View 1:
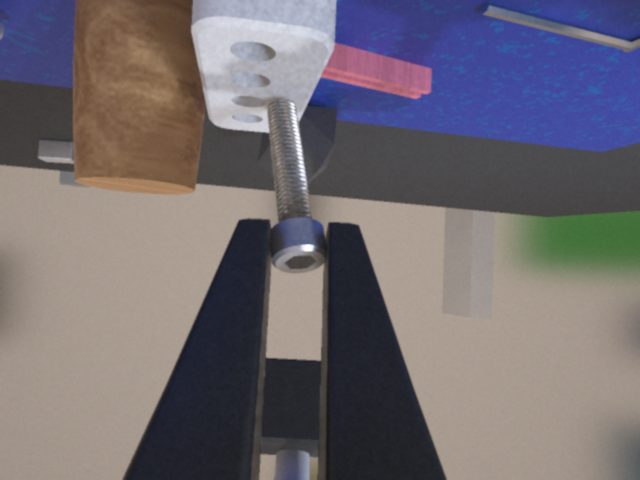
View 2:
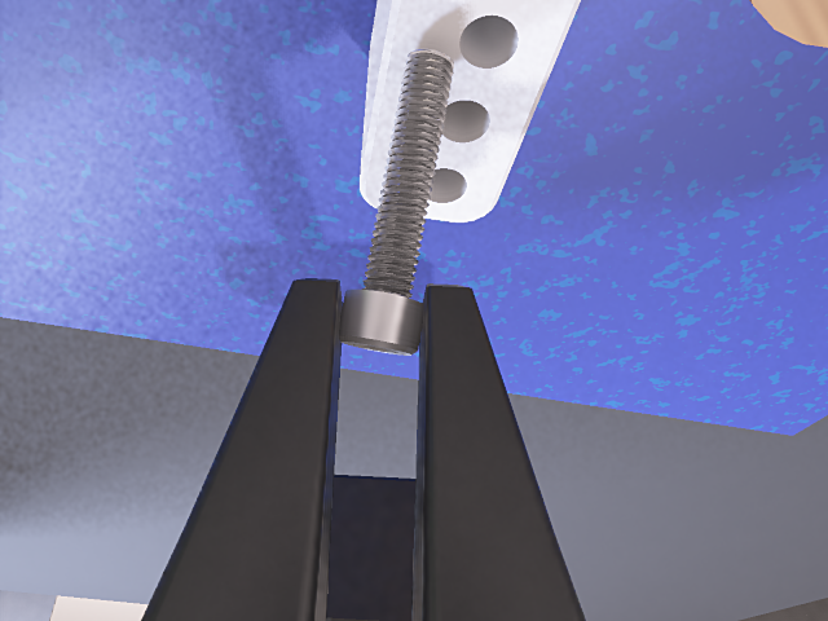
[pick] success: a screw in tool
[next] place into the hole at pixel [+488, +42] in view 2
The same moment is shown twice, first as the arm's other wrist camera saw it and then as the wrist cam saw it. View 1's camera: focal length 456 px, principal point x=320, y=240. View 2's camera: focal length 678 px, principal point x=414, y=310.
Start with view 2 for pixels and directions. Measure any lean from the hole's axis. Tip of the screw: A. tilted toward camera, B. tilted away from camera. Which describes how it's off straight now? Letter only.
A
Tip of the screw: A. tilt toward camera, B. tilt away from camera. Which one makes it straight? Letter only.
B
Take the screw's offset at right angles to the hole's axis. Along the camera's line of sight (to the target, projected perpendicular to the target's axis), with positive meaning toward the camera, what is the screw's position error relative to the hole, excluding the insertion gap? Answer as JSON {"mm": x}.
{"mm": -1.1}
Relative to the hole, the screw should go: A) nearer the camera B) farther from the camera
A
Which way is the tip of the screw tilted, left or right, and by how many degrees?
Right, 13 degrees
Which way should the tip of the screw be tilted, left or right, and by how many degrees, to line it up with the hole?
Left, 13 degrees
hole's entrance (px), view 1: x=248, y=101
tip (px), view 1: x=281, y=107
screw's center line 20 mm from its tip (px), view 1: x=288, y=166
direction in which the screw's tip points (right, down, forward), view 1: [-0.13, -0.86, 0.49]
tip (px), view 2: x=430, y=61
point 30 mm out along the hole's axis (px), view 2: x=501, y=173
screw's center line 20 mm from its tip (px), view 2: x=408, y=179
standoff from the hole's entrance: 1.9 mm
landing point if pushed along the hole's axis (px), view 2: x=430, y=53
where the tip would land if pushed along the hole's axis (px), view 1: x=281, y=100
